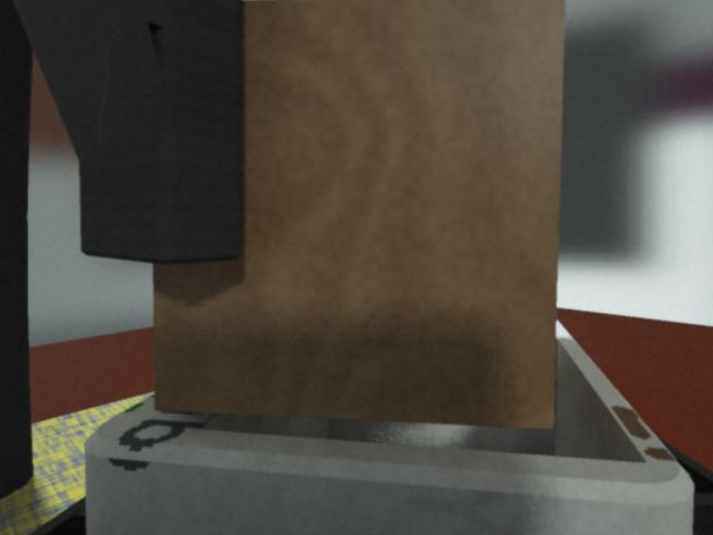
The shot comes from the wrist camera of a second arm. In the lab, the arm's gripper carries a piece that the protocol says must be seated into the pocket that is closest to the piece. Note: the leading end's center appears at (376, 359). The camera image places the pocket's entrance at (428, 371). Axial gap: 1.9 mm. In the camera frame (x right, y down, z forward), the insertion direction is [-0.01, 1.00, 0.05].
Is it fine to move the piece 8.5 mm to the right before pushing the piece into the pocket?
No. Twist the piece 3° clockwise, as seen from its rear end. Then make that move, and slide it straight in.
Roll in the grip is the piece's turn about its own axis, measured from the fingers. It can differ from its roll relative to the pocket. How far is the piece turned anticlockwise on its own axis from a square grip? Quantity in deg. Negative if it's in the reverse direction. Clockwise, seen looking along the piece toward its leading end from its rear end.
29
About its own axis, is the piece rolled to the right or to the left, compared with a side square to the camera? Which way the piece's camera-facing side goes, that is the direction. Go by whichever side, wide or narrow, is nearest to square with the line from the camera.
left
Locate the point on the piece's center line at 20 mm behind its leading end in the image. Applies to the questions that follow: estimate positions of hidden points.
(377, 235)
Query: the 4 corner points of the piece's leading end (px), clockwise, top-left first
(154, 411), (286, 323), (500, 329), (553, 430)
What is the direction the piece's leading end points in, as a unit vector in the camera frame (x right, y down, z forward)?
[-0.01, 1.00, 0.04]
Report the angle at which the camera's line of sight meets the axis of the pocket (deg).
71°
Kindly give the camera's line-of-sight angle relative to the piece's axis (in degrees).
73°
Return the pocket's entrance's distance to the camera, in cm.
7.8 cm
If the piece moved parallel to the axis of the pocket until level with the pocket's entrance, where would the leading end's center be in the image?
(376, 370)
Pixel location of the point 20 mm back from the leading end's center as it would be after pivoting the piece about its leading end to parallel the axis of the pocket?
(376, 235)
